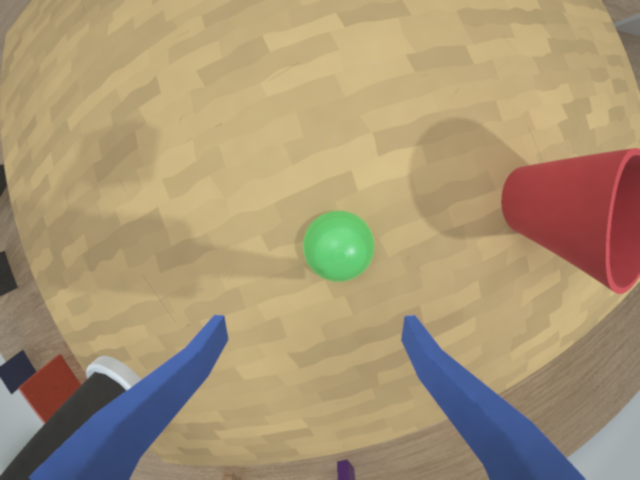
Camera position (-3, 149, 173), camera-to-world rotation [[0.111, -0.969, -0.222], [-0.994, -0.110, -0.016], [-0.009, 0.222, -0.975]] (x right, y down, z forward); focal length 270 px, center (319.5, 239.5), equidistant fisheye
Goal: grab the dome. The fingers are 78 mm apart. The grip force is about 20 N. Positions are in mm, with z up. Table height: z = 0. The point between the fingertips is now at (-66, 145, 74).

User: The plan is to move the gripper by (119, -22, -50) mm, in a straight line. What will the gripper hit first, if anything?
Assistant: Nothing

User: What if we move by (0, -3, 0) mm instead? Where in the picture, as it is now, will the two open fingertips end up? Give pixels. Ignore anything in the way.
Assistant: (232, 329) and (408, 329)

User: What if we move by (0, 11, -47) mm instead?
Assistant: (234, 286) and (364, 286)
